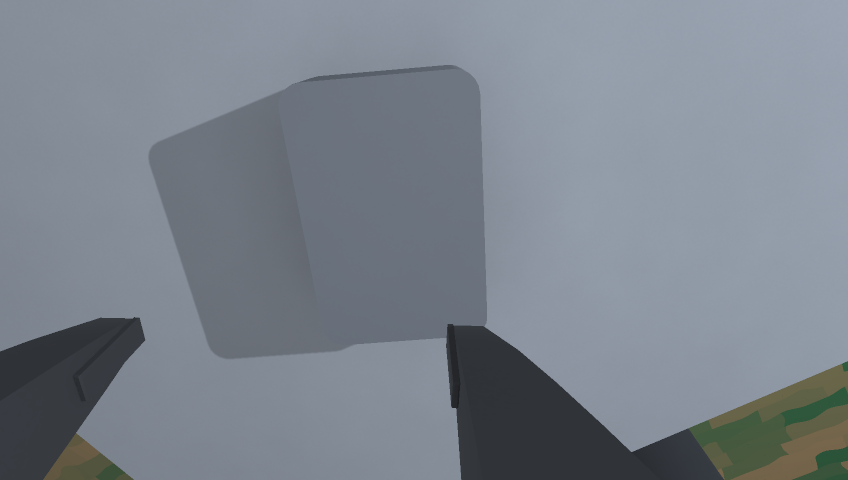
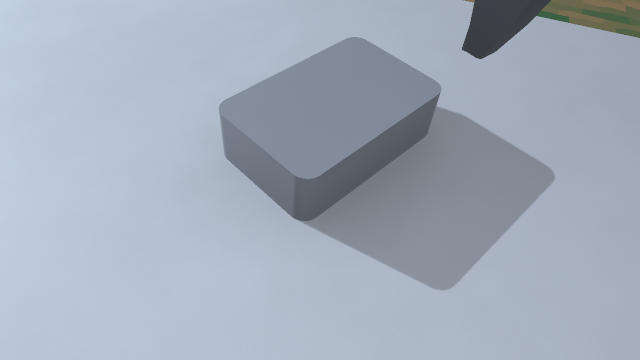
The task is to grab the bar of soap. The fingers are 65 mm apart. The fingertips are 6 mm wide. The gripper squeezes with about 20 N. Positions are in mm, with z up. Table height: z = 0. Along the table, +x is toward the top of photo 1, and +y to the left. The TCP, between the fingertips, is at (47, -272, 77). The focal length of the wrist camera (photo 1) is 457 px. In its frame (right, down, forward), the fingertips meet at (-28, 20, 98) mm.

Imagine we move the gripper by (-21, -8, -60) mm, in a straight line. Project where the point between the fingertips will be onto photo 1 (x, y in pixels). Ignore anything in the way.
(366, 283)

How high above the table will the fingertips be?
17 mm

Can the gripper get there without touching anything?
No

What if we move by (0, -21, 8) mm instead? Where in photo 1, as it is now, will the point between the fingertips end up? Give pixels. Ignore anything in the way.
(390, 354)

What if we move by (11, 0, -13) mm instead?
(304, 258)
